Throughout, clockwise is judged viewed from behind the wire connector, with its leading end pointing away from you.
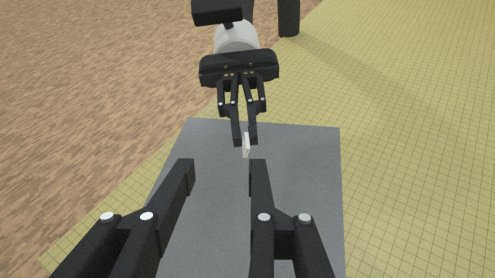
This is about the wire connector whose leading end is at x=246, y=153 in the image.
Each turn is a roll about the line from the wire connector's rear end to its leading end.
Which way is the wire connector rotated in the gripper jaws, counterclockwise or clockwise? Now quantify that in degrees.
counterclockwise, 17 deg
